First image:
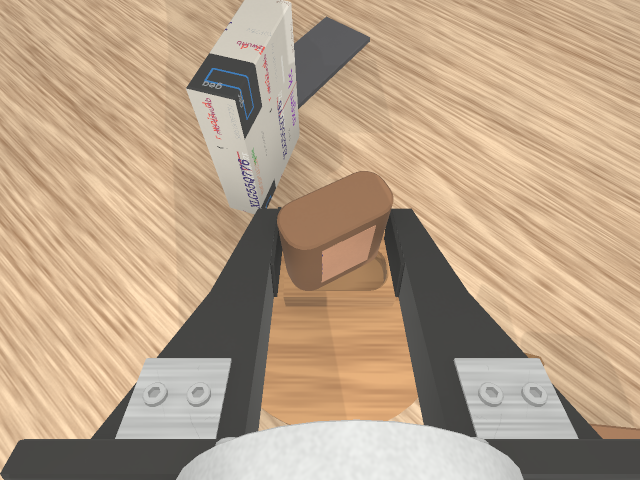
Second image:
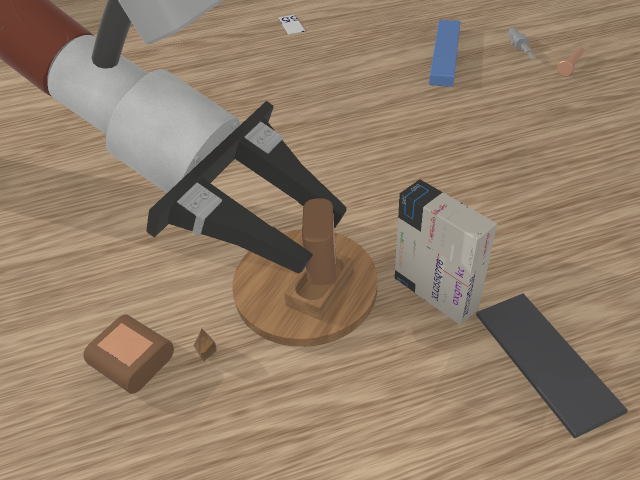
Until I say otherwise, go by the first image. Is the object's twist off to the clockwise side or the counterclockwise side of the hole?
counterclockwise
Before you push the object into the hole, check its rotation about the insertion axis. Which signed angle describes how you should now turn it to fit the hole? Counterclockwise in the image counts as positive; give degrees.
-28°
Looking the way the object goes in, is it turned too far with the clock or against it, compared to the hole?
Against it
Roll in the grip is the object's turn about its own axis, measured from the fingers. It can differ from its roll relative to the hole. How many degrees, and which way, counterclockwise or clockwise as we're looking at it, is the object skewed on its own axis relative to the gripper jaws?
28 degrees counterclockwise
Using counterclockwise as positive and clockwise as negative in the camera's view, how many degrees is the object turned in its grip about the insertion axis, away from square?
+28°
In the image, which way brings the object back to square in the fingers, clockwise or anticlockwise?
clockwise
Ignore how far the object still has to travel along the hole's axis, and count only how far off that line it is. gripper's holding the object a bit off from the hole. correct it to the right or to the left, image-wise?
to the right
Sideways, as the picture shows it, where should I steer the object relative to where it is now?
Further right
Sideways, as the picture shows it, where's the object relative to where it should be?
Too far left
